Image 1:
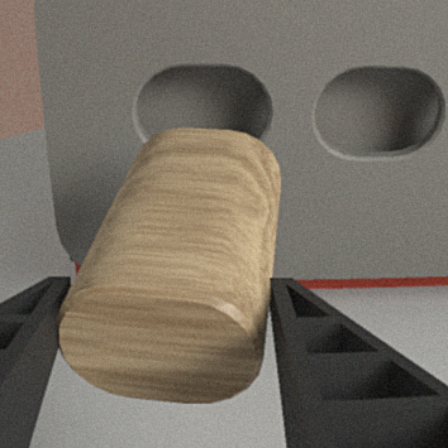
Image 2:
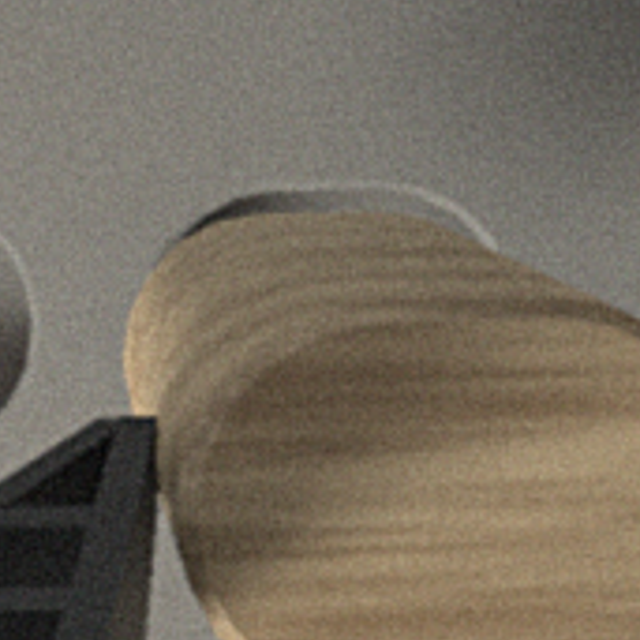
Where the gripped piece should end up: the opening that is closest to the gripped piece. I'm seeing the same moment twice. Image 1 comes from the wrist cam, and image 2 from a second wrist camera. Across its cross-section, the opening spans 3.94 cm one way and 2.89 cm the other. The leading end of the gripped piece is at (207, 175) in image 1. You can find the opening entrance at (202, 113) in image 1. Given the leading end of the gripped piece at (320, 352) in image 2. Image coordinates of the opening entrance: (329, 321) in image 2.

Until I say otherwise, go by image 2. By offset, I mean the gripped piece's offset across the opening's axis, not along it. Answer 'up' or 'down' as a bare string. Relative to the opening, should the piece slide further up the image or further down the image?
down

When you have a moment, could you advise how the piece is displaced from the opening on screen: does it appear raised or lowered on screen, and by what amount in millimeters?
Raised, 2 mm

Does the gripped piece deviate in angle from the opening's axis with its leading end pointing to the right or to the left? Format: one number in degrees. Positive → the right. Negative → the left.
-7

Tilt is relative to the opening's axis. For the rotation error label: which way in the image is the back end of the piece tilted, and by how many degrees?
Right, 7°
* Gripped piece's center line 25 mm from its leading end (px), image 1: (191, 227)
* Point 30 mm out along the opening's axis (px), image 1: (201, 158)
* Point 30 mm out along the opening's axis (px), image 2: (336, 364)
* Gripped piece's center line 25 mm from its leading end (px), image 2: (363, 397)
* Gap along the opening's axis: 35 mm
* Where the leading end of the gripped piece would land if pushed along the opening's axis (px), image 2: (315, 302)
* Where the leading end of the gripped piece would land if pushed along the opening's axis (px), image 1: (208, 120)

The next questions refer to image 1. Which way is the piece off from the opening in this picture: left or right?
right

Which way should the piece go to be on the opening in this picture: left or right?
left
